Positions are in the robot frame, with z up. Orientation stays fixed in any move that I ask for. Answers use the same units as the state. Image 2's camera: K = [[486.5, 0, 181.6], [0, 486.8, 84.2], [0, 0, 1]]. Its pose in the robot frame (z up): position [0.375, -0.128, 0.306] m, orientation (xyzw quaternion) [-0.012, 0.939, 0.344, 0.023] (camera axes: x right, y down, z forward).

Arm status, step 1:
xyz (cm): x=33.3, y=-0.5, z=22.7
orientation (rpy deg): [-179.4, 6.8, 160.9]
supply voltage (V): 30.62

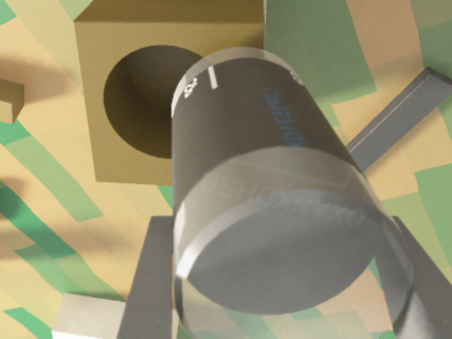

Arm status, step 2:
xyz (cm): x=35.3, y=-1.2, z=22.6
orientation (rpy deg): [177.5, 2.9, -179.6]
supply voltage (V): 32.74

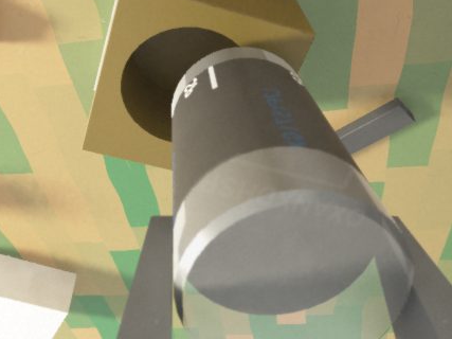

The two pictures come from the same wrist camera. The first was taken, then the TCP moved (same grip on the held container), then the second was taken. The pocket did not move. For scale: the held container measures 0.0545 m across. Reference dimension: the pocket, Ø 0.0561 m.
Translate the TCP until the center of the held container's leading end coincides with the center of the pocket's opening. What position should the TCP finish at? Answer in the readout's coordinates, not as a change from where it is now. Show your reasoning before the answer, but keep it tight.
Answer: Now at x=35.3, y=-1.2, z=22.6
Move by x=2.1, y=-0.5, z=-0.5
x: 35.3 + 2.1 = 37.4
y: -1.2 - 0.5 = -1.7
z: 22.6 - 0.5 = 22.1
Answer: x=37.4, y=-1.7, z=22.1
